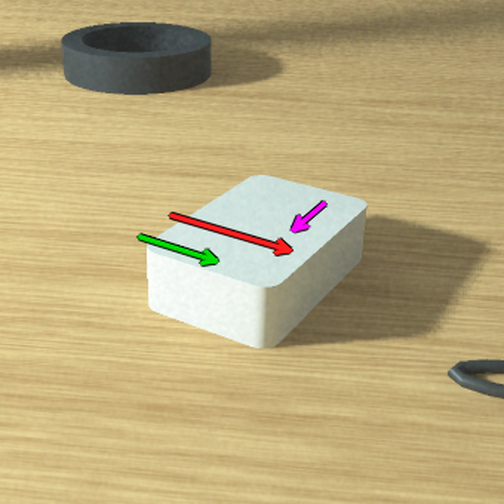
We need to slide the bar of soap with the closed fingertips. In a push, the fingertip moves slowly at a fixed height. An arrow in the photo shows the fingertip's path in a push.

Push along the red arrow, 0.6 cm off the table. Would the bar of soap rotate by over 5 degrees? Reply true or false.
true

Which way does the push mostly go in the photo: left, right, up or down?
right

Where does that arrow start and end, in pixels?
From (171, 215) to (289, 250)
